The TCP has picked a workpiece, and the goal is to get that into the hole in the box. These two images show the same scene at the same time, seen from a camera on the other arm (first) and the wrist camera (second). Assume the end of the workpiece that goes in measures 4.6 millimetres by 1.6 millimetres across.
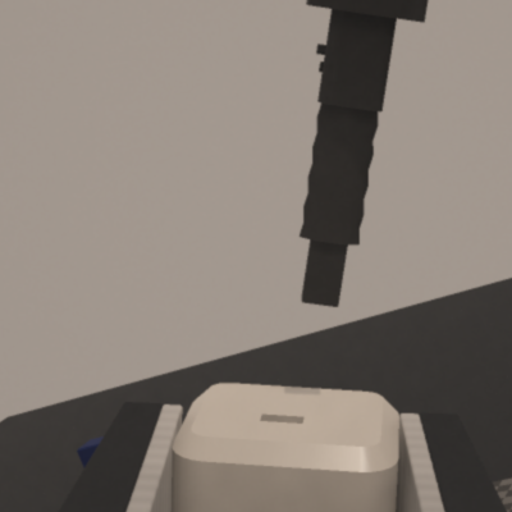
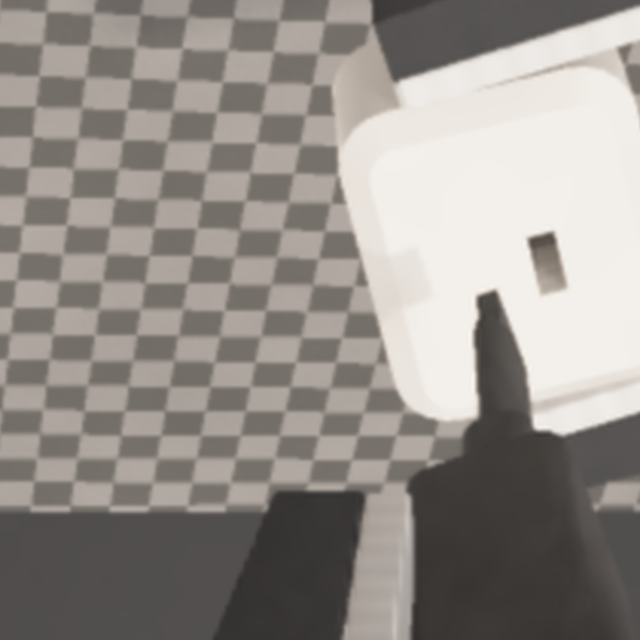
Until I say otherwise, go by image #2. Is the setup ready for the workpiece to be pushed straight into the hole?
Not yet. Tilt the workpiece's rear end 2 degrees right and 6 degrees farther from the camera, pivoting on its tip. Twist it 7 degrees clockwise, as seen from its rear end. Shift the workpiece 4.4 mm right and 3.6 mm farther from the camera. Then guide it straight in.
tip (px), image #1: [319, 303]
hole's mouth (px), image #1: [282, 418]
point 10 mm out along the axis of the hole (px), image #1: [284, 339]
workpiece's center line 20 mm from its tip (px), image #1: [344, 143]
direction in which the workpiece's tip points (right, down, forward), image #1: [-0.15, 0.98, 0.14]
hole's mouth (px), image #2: [547, 263]
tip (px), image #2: [497, 318]
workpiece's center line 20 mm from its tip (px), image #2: [507, 437]
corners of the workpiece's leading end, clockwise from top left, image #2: [475, 293], [497, 286], [518, 342], [496, 350]
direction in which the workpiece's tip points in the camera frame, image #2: [-0.04, -0.26, 0.97]
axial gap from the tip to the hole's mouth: 13.5 mm
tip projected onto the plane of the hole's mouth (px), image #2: [480, 233]
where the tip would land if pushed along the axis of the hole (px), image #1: [315, 408]

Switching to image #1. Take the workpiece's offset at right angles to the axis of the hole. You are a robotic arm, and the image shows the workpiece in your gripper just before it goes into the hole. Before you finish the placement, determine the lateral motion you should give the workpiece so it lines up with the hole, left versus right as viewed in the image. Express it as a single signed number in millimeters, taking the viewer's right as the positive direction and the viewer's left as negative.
-4.0 mm

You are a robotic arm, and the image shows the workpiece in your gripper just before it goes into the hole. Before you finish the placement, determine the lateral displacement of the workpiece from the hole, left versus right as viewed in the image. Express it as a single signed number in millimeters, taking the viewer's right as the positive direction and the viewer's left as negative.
+4.0 mm

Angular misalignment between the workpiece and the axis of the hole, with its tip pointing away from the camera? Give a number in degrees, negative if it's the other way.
-1
